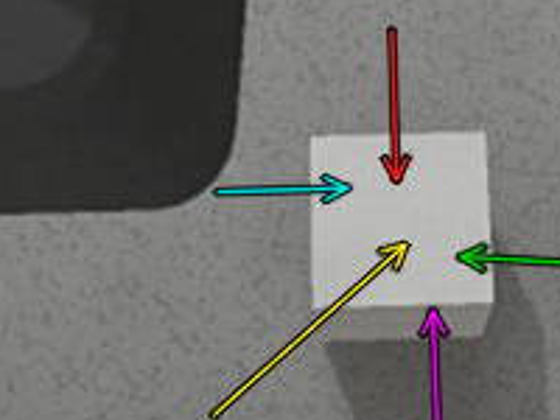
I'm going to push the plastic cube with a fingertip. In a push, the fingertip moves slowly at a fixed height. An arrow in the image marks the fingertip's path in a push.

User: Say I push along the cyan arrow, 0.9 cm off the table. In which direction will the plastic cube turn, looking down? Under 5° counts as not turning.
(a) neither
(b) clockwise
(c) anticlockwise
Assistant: b

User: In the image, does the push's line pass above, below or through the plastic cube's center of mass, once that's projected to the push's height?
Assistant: Above it

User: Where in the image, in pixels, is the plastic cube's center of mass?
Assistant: [399, 241]

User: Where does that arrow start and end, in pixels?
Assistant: From [217, 191] to [347, 188]
